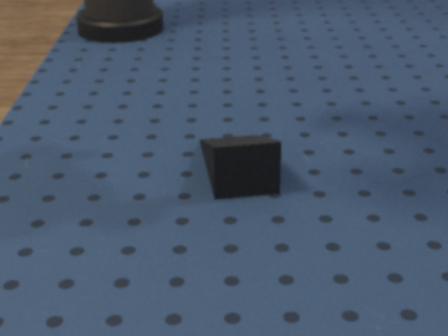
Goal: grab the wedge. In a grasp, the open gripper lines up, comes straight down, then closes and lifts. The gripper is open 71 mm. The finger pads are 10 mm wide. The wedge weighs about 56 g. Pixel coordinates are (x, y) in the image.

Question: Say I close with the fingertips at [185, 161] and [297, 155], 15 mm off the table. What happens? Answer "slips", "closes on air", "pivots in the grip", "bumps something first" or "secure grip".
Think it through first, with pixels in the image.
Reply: Way in: clear.
The fingers overlap it by 15 mm from their tips.
Width at the pads: 40 mm
Once gripped, the pads press on it head-on.
Weight: about 56 g
Center of mass: [239, 158], 6 mm horizontally from the middle of where it's gripped
The pads can hold that.
Answer: secure grip
